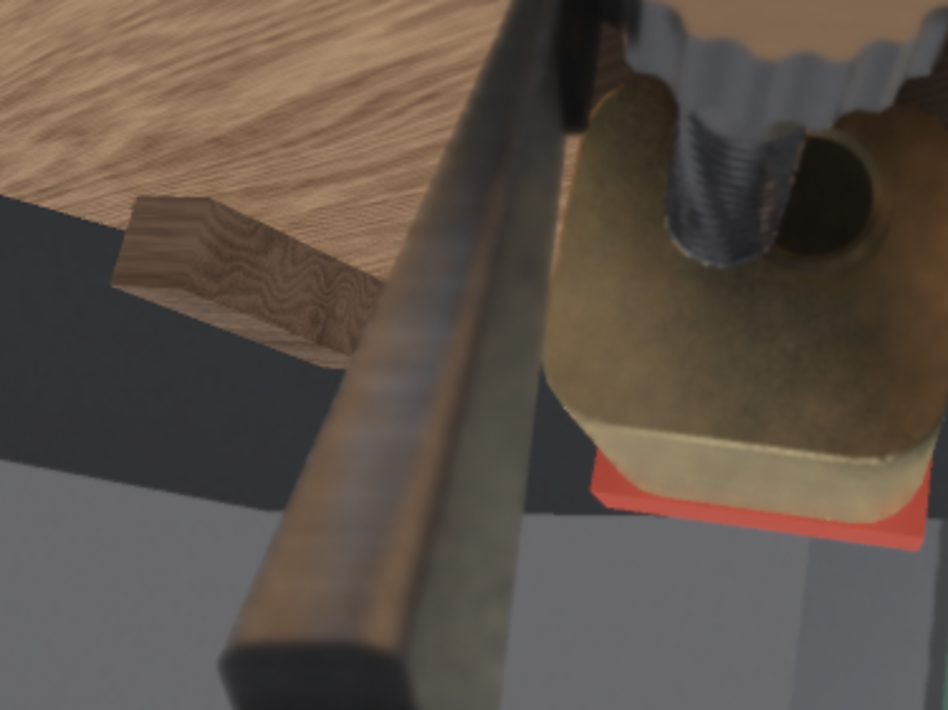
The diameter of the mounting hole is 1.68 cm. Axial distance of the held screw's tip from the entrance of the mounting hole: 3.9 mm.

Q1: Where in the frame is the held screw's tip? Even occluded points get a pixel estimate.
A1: (722, 213)
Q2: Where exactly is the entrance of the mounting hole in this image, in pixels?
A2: (812, 192)
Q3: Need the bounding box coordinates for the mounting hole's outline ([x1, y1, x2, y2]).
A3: [750, 133, 873, 253]
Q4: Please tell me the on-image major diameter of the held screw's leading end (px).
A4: 108 px
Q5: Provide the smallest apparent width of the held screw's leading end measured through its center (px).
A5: 101 px
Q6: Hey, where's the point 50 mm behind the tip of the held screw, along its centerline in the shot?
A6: (761, 33)
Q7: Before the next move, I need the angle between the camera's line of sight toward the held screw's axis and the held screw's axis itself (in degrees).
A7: 23.1°
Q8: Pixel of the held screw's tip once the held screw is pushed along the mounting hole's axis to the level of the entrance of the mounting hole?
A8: (724, 221)
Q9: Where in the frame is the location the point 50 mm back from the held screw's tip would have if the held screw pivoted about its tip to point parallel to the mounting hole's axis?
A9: (693, 85)
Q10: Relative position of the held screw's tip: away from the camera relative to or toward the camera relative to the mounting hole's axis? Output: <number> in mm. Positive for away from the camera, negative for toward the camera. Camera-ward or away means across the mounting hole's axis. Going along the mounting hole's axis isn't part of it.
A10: -2.3
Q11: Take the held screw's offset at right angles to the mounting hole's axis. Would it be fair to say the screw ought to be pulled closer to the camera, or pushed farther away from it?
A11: pushed
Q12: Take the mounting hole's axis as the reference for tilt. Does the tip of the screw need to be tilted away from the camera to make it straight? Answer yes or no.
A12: yes
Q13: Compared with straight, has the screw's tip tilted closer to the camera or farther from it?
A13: Closer to the camera.
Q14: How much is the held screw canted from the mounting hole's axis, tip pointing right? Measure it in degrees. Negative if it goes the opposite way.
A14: -9.2
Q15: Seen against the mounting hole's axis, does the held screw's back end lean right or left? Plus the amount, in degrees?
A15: Right, 9.2°
